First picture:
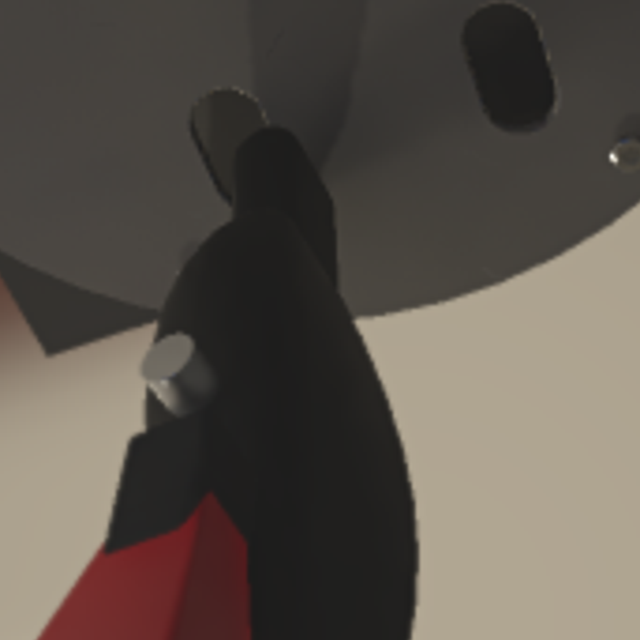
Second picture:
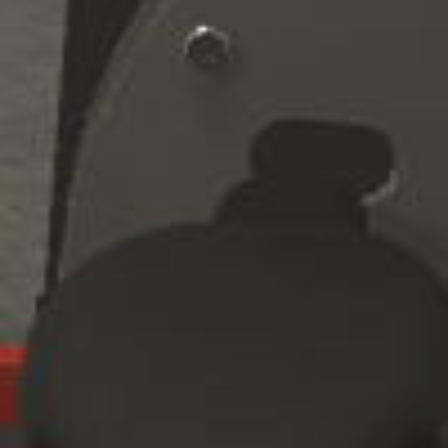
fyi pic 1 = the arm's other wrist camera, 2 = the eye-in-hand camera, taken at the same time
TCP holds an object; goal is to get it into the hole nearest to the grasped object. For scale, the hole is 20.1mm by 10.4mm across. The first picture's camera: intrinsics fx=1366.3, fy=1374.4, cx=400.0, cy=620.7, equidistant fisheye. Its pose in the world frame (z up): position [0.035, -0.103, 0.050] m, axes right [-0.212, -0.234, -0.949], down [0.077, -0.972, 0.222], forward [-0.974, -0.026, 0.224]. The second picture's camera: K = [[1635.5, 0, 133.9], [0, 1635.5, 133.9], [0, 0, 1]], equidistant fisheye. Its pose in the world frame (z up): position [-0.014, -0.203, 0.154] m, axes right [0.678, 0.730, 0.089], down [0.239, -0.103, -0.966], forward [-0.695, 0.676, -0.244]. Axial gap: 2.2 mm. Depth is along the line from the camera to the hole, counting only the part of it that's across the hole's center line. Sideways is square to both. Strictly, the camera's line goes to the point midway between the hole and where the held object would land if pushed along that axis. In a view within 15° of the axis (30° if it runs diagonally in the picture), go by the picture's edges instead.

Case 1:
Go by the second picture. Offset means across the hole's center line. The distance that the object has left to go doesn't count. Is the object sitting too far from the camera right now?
Yes

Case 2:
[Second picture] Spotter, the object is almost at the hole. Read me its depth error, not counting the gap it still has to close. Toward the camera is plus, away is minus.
-3.6 mm

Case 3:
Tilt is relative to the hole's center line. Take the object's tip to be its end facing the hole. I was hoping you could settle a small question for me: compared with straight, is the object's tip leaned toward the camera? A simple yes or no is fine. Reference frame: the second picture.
No

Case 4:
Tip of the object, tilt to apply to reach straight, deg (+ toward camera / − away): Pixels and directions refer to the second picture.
4°

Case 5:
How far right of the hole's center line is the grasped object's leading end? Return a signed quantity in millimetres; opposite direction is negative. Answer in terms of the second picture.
-5.5

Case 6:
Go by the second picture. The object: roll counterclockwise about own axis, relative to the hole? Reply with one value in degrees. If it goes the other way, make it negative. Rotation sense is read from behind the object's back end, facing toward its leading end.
5

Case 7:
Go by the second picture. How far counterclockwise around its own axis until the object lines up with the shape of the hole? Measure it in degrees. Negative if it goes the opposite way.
-5

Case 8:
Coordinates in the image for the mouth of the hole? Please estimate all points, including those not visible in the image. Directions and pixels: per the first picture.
(239, 151)

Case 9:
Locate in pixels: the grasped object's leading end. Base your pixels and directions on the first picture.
(284, 165)

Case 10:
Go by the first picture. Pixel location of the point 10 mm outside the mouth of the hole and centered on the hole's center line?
(232, 183)

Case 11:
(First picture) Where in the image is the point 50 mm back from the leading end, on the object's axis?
(288, 419)

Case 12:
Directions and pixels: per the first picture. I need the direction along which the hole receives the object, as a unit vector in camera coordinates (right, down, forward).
[0.00, -0.72, 0.70]

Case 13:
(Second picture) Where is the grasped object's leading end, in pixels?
(296, 206)

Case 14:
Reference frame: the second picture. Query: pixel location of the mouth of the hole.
(323, 162)

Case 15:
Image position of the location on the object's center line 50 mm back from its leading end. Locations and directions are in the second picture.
(256, 338)

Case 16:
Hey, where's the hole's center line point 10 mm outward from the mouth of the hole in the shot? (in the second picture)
(332, 183)

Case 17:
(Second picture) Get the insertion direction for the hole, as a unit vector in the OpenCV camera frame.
[0.00, -0.25, 0.97]

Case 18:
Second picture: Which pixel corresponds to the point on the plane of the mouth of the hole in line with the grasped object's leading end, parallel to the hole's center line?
(294, 201)

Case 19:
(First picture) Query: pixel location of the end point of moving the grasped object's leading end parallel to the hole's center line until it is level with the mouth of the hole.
(285, 158)

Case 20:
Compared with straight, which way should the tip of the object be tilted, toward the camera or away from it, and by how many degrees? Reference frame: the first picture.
Away from the camera, 9°
